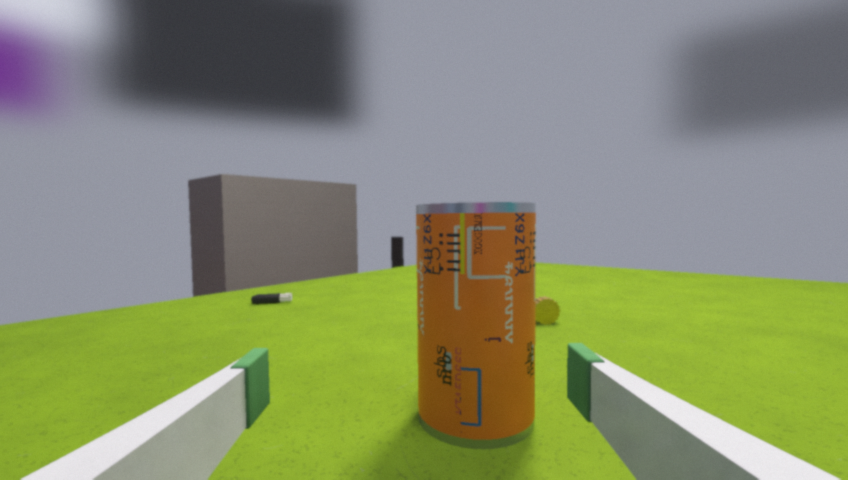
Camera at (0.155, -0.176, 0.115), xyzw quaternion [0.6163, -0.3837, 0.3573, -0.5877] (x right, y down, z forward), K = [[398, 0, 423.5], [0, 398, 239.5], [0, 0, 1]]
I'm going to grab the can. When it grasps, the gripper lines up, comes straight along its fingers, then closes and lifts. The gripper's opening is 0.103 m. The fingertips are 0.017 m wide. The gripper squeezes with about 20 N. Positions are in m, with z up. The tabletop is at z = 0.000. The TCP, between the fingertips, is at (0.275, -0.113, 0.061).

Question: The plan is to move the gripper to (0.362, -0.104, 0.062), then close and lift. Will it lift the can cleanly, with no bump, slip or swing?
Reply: Yes

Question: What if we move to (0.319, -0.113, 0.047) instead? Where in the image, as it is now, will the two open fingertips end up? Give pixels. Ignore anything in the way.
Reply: (349, 370) and (579, 366)

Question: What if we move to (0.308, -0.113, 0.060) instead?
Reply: (333, 349) and (578, 345)
